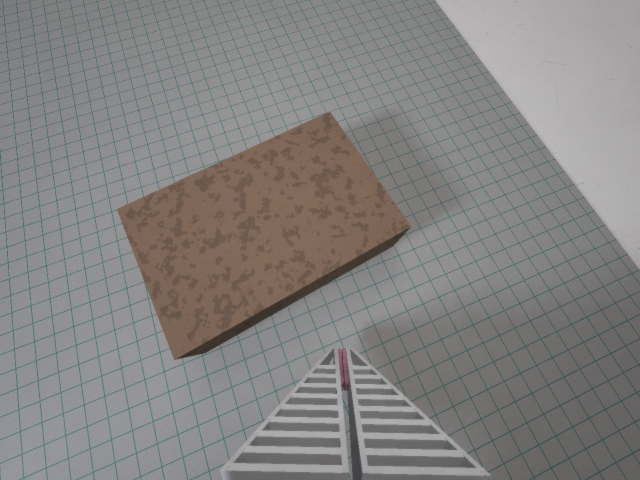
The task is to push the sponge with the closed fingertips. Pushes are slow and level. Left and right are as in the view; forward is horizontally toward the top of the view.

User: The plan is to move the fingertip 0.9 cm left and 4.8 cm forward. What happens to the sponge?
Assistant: It slides, and turns counterclockwise by about 15° (seen from above).

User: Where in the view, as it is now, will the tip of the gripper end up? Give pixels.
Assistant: (319, 241)
